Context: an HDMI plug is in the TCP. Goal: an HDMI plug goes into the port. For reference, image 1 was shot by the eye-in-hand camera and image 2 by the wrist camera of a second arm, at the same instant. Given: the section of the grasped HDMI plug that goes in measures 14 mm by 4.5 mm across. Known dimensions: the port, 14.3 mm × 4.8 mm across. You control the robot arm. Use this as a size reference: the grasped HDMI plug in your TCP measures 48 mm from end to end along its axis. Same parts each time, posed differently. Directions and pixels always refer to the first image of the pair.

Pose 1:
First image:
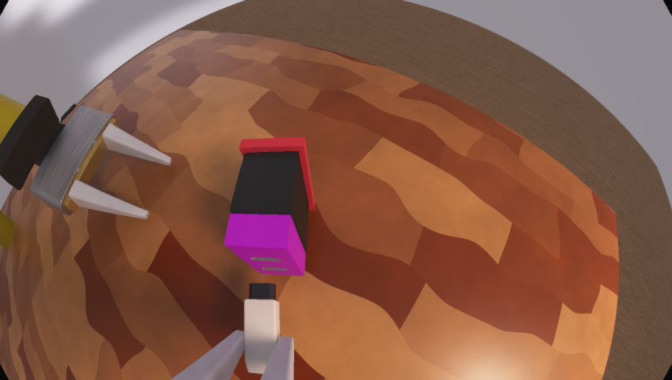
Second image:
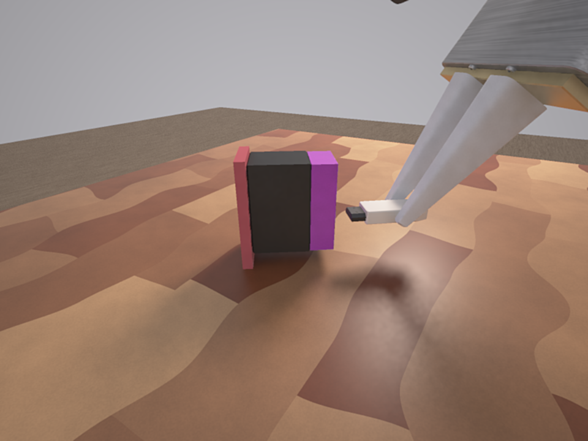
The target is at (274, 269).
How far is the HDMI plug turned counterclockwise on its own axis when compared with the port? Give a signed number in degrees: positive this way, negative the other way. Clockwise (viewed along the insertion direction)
0
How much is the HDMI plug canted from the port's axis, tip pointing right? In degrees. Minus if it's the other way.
-4
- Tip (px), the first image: (262, 283)

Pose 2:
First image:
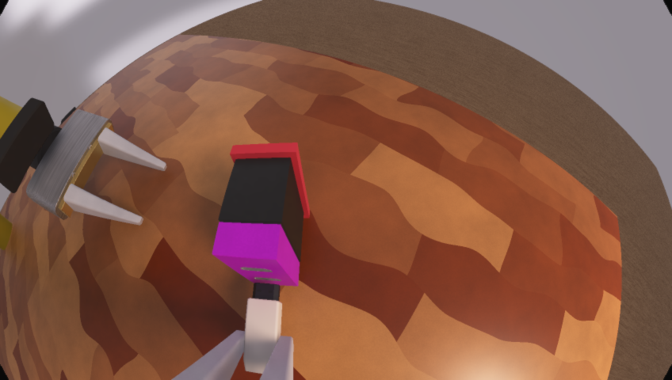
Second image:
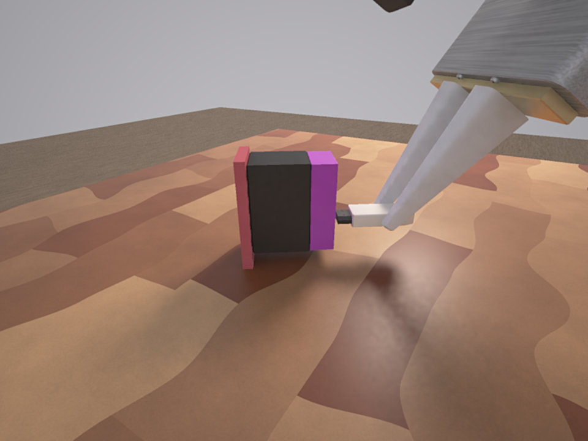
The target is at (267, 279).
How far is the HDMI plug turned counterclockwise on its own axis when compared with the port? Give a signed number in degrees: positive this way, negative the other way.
0
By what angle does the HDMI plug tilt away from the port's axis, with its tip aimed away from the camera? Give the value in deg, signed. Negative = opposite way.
0
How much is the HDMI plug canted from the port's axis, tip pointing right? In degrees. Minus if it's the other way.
0
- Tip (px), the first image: (266, 284)

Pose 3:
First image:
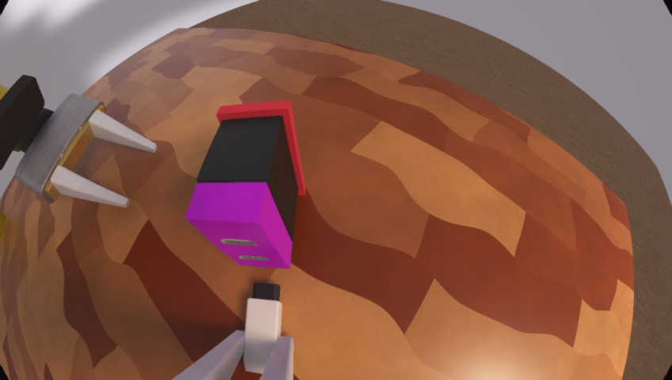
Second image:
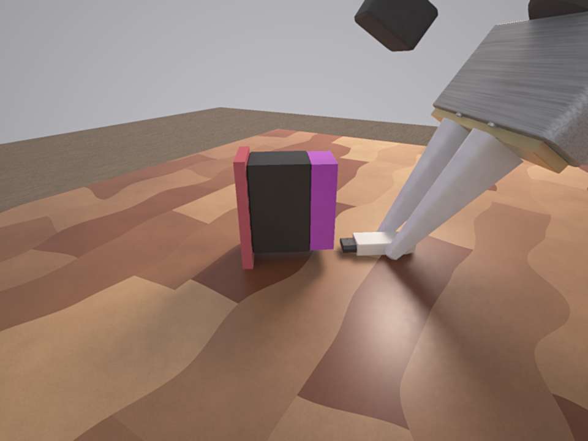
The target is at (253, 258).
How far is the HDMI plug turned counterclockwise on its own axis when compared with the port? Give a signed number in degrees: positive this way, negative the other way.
0
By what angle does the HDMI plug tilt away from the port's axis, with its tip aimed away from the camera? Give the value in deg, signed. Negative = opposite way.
0
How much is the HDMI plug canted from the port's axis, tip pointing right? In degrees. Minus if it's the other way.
0
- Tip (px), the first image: (266, 284)

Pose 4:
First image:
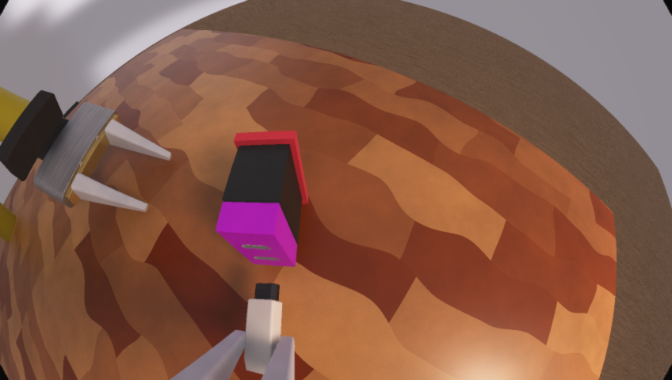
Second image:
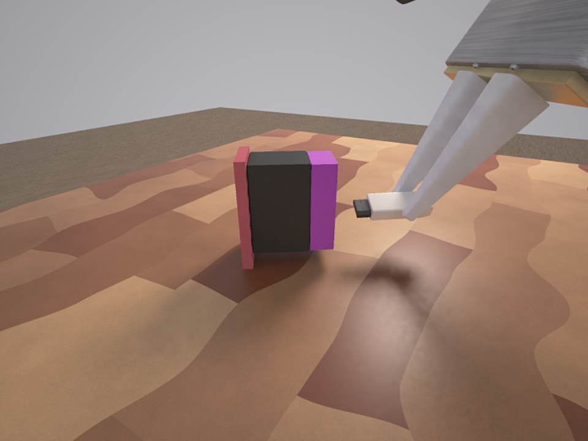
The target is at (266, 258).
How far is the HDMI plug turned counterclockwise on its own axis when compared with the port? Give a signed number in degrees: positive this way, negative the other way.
21
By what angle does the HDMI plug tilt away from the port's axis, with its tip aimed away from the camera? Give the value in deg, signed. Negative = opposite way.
1
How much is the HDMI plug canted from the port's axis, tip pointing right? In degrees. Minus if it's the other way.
0
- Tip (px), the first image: (266, 284)
